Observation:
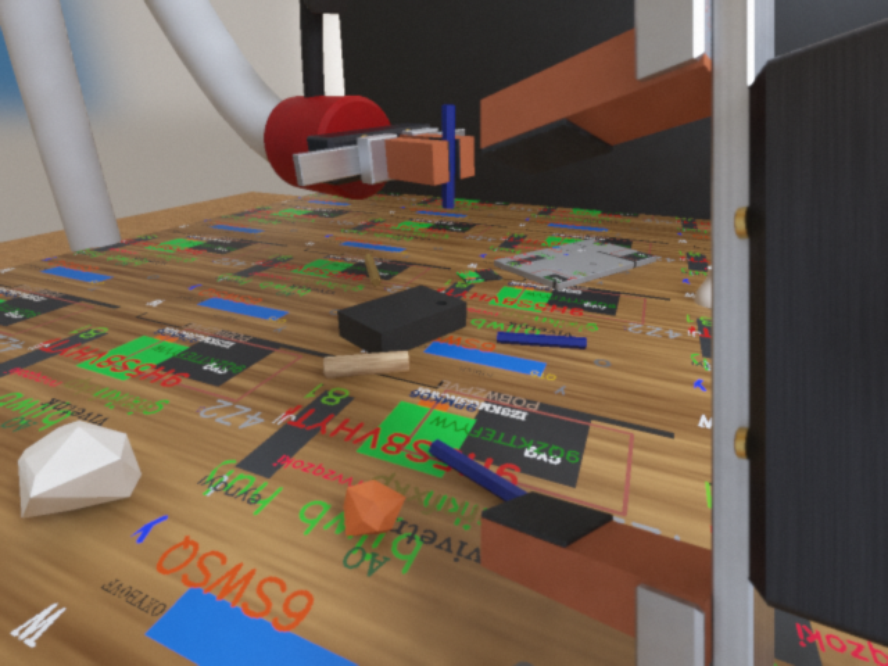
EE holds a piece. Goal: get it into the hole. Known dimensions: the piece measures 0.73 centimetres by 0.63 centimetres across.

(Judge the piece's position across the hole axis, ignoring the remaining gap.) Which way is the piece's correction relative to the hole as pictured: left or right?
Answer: Left
